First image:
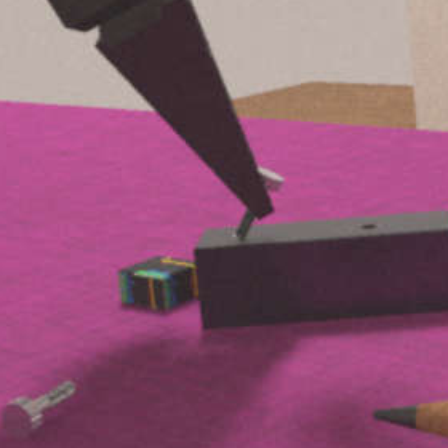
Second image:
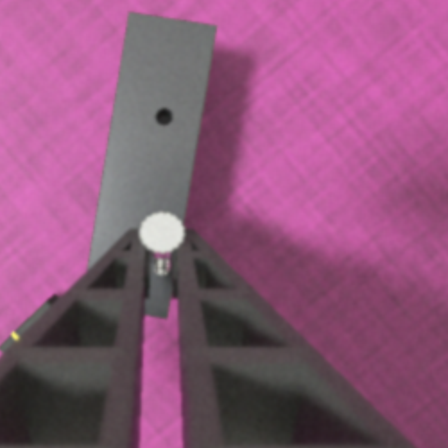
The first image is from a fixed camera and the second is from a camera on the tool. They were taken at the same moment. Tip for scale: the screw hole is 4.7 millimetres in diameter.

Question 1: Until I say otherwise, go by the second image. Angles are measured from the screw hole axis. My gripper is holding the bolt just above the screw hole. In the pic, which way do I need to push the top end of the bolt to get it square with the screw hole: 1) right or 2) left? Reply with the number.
2

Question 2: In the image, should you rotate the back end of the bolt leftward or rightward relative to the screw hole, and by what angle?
Leftward, 1.9°

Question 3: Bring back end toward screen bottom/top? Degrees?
Toward screen bottom, 29.6°

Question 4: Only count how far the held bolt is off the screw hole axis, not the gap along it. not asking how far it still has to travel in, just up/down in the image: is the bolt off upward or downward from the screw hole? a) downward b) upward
a
